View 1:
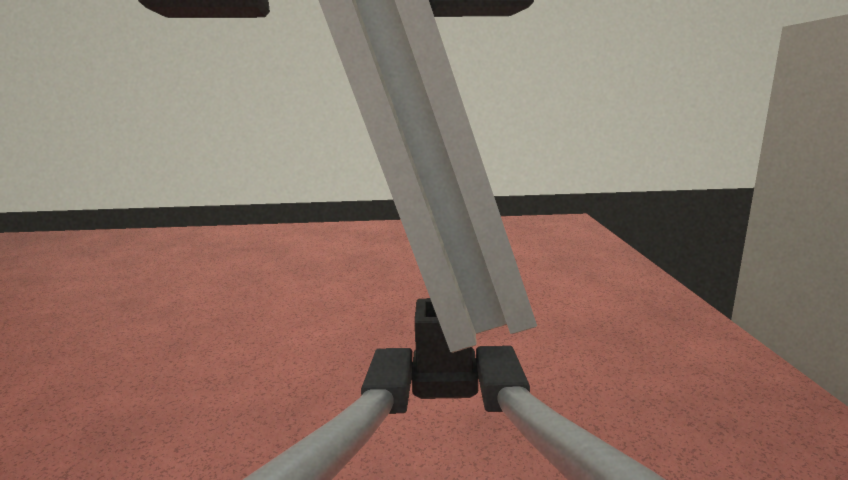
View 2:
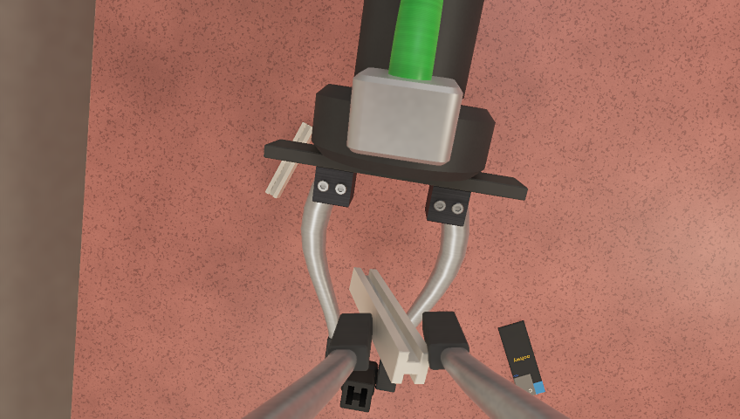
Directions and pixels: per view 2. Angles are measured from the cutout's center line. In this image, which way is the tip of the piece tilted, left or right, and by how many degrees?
Left, 18 degrees

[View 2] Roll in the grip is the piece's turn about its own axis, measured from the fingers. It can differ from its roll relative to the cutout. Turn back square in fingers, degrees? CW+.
-15°

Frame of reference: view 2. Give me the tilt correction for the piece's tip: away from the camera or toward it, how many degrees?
Away from the camera, 6°

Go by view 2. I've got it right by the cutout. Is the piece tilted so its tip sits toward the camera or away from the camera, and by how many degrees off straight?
Tip toward the camera, 6°

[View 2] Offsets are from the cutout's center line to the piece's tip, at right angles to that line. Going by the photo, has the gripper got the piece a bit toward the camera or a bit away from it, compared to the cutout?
A bit toward the camera, 69 mm.

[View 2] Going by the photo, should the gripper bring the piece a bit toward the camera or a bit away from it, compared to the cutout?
A bit away from the camera, 69 mm.
